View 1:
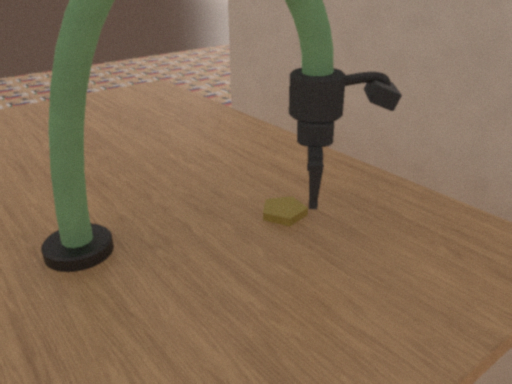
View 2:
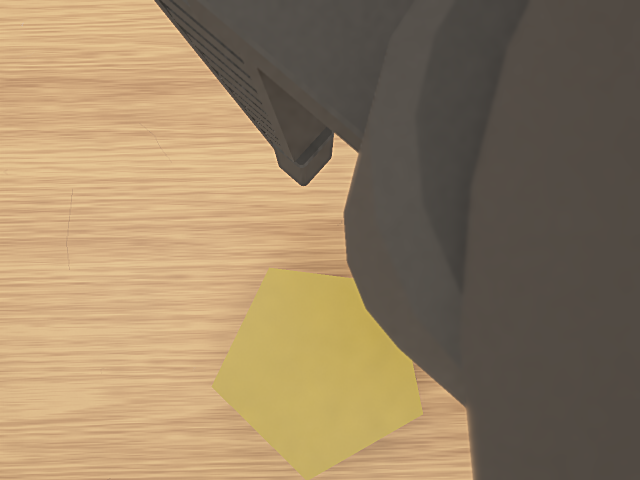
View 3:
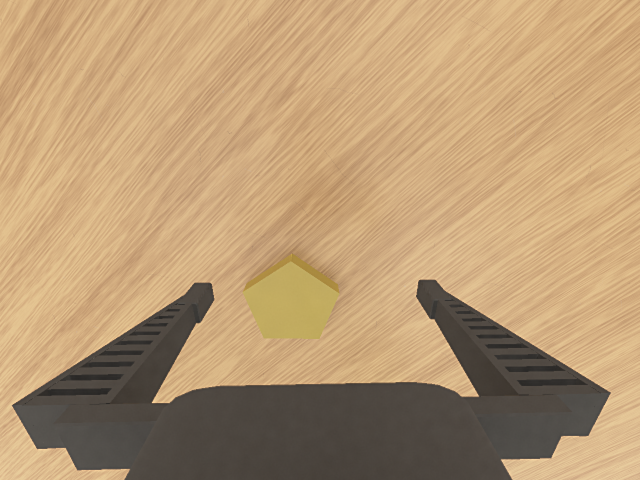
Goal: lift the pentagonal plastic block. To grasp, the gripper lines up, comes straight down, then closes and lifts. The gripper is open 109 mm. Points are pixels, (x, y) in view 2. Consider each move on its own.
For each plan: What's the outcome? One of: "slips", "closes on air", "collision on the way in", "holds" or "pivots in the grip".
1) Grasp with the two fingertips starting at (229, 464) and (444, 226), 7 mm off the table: holds
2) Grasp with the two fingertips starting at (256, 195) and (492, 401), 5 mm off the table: slips
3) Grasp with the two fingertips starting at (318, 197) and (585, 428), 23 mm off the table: closes on air
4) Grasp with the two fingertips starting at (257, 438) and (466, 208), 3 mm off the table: holds
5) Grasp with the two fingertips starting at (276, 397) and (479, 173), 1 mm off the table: collision on the way in
